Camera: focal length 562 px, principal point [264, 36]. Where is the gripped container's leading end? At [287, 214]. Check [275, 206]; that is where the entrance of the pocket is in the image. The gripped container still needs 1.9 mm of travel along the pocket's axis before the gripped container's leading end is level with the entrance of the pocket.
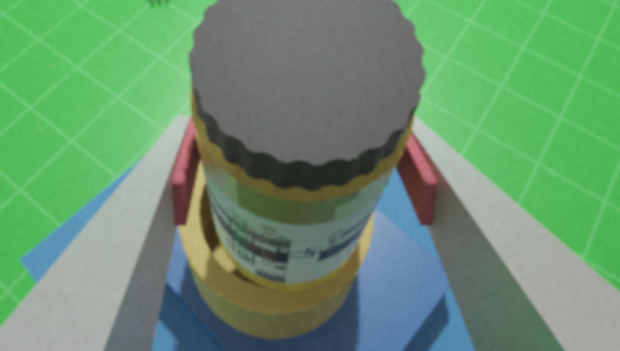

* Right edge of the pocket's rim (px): [352, 212]
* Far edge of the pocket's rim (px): [280, 137]
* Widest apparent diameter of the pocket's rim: 154 px
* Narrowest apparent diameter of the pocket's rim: 149 px
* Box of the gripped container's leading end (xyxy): [222, 153, 353, 284]
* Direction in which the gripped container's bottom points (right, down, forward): [0.00, 0.58, 0.82]
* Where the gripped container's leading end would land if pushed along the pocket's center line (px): [287, 216]
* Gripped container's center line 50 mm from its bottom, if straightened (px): [294, 141]
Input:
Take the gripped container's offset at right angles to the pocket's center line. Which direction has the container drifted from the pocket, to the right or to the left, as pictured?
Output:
It has drifted to the right.
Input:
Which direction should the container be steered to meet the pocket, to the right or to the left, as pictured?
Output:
It should be steered to the left.
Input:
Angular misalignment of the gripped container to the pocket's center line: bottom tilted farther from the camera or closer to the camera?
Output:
Farther
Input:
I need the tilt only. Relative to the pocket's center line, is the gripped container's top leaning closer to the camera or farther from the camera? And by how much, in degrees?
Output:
Closer, 2 degrees
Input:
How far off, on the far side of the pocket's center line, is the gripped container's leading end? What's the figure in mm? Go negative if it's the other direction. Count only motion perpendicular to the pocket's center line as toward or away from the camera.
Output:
-3.1
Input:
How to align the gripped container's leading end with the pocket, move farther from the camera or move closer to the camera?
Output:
Farther
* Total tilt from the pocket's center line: 2 degrees
